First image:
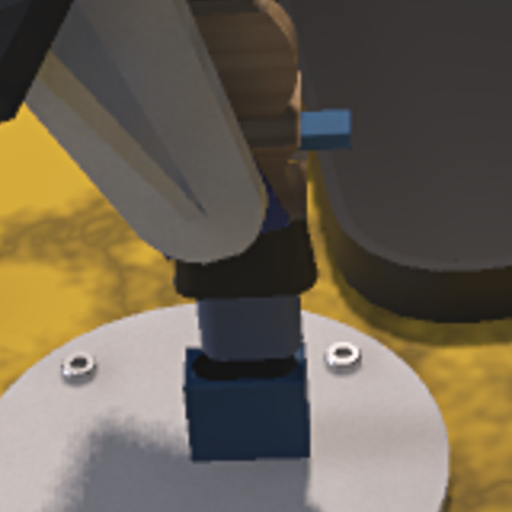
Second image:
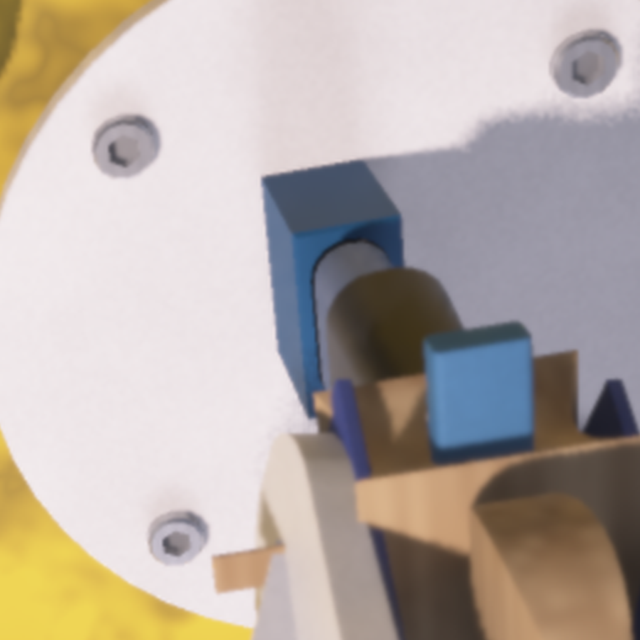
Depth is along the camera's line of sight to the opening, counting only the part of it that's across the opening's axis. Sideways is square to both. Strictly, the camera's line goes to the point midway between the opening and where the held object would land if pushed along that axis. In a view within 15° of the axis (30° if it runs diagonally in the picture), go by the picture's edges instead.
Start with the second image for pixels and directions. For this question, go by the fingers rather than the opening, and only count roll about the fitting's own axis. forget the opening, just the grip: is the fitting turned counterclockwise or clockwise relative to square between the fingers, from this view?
counterclockwise
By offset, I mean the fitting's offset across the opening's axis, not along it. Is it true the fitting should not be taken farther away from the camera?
No
